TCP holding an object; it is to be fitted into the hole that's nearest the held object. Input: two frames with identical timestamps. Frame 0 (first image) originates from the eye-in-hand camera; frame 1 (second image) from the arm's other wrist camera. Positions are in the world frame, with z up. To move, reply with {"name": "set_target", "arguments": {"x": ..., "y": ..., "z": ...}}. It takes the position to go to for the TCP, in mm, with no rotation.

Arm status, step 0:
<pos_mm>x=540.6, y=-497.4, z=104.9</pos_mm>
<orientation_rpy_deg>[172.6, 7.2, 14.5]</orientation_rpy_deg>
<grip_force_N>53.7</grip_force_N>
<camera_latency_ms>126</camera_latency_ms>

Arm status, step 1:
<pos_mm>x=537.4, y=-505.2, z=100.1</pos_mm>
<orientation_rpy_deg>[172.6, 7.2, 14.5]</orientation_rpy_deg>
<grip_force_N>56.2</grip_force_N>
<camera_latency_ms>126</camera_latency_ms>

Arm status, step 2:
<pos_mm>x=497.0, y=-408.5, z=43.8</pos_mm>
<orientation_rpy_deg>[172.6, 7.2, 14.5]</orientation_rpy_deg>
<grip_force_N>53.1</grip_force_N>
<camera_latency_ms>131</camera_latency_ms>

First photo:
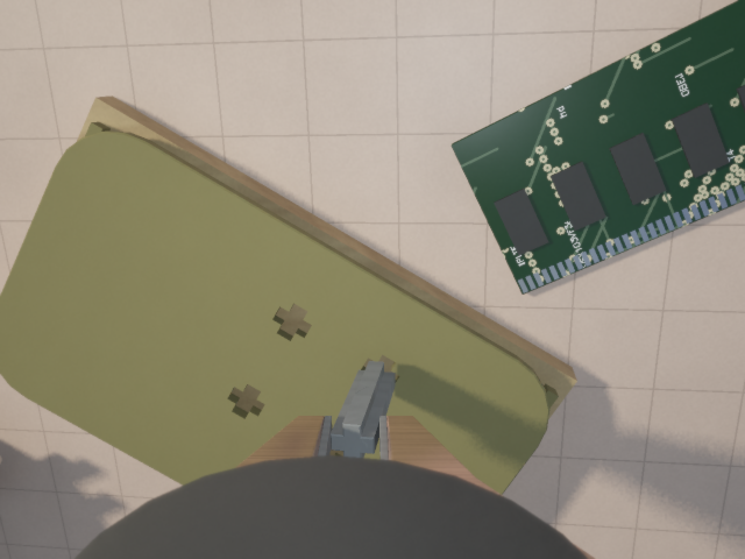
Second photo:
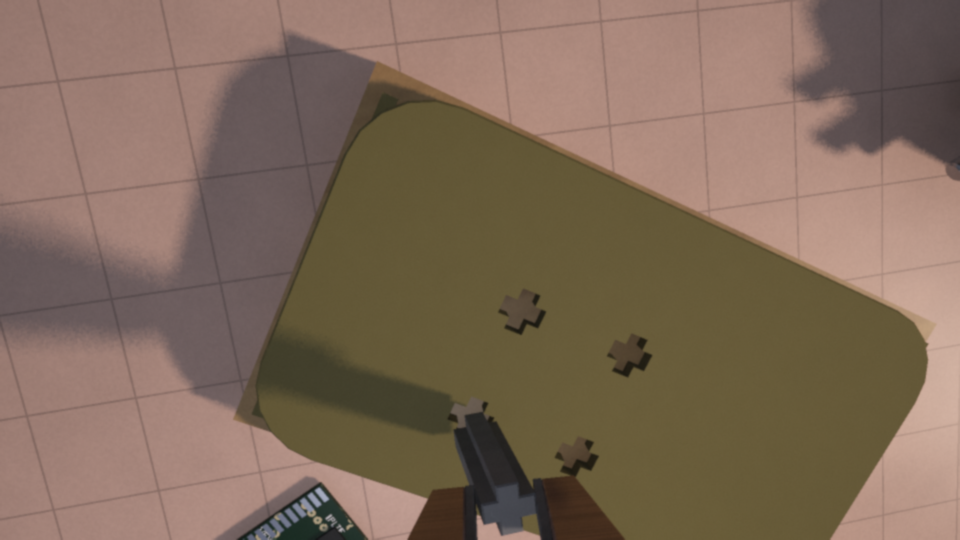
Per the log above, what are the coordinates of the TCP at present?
x=497.0, y=-408.5, z=43.8

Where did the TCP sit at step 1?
x=537.4, y=-505.2, z=100.1

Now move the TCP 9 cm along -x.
{"name": "set_target", "arguments": {"x": 407.0, "y": -408.5, "z": 43.8}}
